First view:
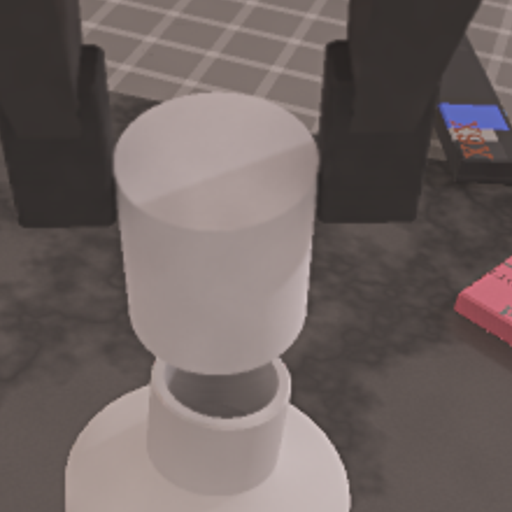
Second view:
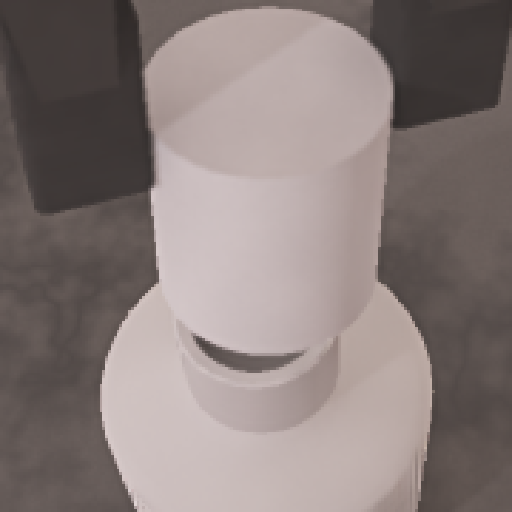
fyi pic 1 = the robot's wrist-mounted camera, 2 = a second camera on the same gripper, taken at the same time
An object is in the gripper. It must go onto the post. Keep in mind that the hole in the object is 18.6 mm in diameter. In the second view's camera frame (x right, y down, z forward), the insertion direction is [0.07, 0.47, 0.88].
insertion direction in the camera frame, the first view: [-0.08, 0.75, 0.66]
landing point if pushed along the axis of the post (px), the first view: (210, 368)

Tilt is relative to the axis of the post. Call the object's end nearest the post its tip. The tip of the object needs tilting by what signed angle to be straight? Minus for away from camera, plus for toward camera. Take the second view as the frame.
-11°
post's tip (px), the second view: (255, 309)
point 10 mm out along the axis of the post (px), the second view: (249, 262)
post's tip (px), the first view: (221, 376)
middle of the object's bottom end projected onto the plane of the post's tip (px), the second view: (273, 317)
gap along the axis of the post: 0.010 m
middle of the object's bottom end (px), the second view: (267, 269)
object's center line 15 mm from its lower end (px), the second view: (266, 160)
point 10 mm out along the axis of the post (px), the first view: (229, 316)

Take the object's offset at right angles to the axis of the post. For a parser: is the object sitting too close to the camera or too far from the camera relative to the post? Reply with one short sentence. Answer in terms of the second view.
It is too close to the camera.

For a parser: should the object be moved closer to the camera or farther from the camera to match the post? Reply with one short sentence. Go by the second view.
It should be moved farther from the camera.

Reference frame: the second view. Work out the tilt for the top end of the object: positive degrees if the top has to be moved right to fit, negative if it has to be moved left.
-4°

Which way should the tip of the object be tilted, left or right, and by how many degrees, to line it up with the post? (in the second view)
Right, 4 degrees
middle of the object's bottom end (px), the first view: (217, 305)
